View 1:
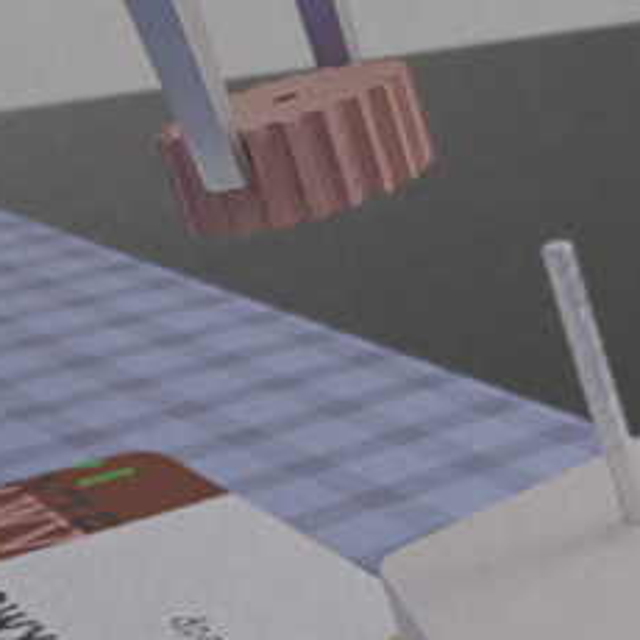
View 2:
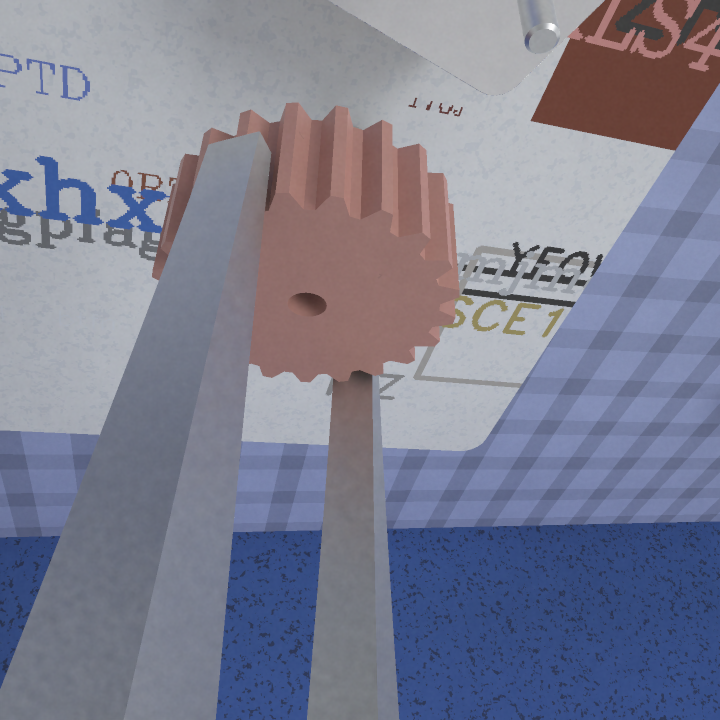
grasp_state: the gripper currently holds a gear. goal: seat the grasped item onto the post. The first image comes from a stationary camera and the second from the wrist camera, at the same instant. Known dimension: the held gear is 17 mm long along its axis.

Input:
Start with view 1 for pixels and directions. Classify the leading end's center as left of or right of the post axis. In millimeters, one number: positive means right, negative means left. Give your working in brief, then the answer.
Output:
Leading end at x=310, y=190, post at x=555, y=245
Gap along the axis ≈ 19.6 mm
Pushed straight on, it lands at x=346, y=290
Its miss has a component of 213.5 px left
Scale that way ≈ 5.72 px/mm
Offset = 213.5 / 5.72 = 37.3 mm
Answer: -37.3

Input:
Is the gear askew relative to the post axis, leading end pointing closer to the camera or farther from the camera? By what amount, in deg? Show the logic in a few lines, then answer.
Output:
Leading end at x=310, y=190
10 mm back along its center line: x=293, y=136
If it were straight, that would be at x=292, y=137
The difference has a component of 0.8 px farther from the camera
At about 1.42 px/mm, that's 0.8 / 1.42 = 0.6 mm
Its tail end leans asin(0.6 / 10) = 3° that way, so its leading end points closer to the camera
Answer: 3° closer

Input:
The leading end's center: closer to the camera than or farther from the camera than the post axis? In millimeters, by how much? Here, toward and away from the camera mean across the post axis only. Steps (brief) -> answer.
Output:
View 1: leading end at x=310, y=190, post at x=555, y=245
View 2: leading end at x=313, y=220, post at x=542, y=41
Let g be the gap along the axis, d the offset away from view 1's camera, and s the offset to the right in view 1
s ≈ -37.4 mm
In view 1 it looks 21.5 mm out along the axis: 0.94 g + 0.33 d + 0.02 s = 21.5
In view 2 it looks 14.7 mm out along the axis: 0.62 g - 0.73 d - 0.3 s = 14.7
Solving: g = 19.5 mm, d = 11.8 mm
Answer: 11.8 mm farther

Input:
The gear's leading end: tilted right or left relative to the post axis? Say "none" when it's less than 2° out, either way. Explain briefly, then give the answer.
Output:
Leading end at x=310, y=190
10 mm back along its center line: x=293, y=136
If it were straight, that would be at x=292, y=137
The difference has a component of 1.4 px right
At about 5.89 px/mm, that's 1.4 / 5.89 = 0.2 mm
Its tail end leans asin(0.2 / 10) = 1° that way, so its leading end points left
Answer: none
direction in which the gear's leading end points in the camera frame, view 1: [0.24, 0.93, 0.29]
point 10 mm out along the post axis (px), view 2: x=551, y=86
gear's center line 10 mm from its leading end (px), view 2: x=309, y=269
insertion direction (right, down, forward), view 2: [0.00, -0.87, 0.49]
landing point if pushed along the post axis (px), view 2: x=317, y=132

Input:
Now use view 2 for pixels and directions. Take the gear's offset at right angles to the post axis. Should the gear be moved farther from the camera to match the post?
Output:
No

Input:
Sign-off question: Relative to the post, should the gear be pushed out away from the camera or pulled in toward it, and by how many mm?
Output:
In toward the camera, 13.0 mm
